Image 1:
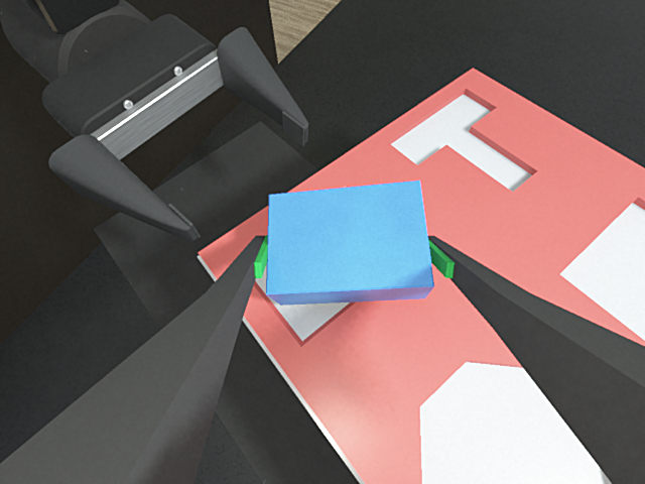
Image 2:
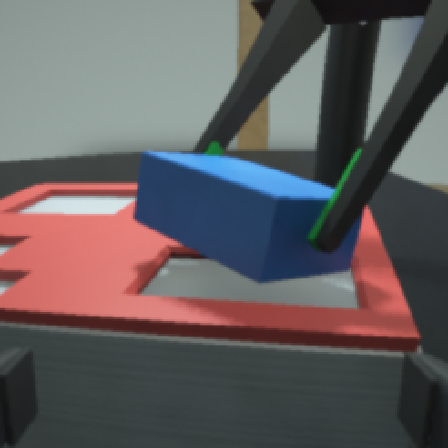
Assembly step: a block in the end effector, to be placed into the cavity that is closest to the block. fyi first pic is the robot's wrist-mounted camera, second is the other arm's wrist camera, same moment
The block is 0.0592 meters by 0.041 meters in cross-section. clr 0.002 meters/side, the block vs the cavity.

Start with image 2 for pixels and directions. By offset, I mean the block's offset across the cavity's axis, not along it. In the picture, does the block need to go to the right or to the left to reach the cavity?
It needs to go to the right.
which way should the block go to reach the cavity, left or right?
right
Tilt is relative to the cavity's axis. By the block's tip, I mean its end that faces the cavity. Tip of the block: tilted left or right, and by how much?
Left by 10°
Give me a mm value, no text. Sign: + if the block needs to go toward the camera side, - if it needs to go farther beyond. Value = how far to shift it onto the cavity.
8.6
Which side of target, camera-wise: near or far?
Far.
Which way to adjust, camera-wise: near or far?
Near.
